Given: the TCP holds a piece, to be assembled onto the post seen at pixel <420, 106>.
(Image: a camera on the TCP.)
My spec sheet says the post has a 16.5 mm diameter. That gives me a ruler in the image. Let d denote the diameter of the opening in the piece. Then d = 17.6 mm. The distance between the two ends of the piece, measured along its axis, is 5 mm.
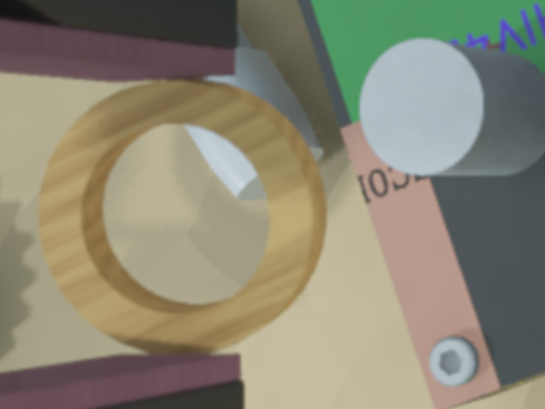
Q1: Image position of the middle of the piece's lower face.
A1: (194, 212)
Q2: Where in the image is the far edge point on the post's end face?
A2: (360, 105)
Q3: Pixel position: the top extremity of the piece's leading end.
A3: (195, 77)
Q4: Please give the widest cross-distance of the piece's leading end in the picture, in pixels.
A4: 270 px
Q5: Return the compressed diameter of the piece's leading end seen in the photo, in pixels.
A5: 260 px
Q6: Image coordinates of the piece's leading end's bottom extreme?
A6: (194, 344)
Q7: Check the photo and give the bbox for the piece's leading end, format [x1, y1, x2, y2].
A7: [62, 78, 327, 344]
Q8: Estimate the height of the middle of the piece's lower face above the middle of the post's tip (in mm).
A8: 45.9 mm
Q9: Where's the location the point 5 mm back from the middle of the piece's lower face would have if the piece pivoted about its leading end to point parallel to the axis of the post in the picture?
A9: (162, 213)
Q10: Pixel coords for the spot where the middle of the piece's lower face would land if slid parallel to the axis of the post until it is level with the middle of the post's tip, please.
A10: (419, 205)
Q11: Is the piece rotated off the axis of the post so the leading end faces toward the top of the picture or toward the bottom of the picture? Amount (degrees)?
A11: up, 6 deg
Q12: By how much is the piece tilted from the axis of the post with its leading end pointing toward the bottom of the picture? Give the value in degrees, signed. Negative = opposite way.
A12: -6
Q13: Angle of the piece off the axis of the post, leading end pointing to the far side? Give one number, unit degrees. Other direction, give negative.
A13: +15
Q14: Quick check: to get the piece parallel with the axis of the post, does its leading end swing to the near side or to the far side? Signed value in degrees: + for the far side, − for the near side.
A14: -15
